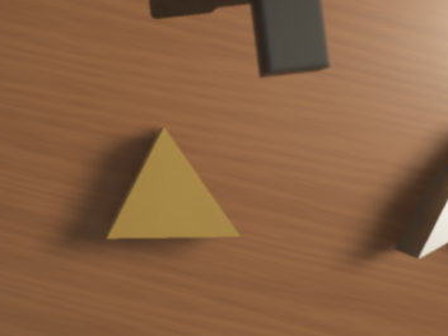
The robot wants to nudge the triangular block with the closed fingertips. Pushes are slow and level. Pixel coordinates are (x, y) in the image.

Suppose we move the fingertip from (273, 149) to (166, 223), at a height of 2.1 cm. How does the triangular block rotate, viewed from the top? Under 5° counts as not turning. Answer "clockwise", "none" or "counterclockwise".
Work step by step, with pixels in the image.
In the image, it goes mostly left.
The center of mass is at (168, 198).
The push's line passes below the center of mass.
Pushing left, below the center of mass, turns it clockwise.
Answer: clockwise
